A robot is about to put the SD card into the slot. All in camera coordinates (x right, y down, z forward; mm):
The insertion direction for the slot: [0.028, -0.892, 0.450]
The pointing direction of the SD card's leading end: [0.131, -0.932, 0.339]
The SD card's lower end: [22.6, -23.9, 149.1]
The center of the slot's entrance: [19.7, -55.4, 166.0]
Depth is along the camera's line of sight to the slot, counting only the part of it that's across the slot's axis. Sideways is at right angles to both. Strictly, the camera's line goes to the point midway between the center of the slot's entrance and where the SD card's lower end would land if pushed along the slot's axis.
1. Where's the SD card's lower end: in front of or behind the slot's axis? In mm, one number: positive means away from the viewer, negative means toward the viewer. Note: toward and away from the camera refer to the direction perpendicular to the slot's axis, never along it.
-0.4

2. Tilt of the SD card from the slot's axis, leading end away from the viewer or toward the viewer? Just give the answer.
toward

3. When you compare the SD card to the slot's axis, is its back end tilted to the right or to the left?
left

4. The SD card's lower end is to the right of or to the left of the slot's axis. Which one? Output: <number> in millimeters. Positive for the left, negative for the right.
-4.0
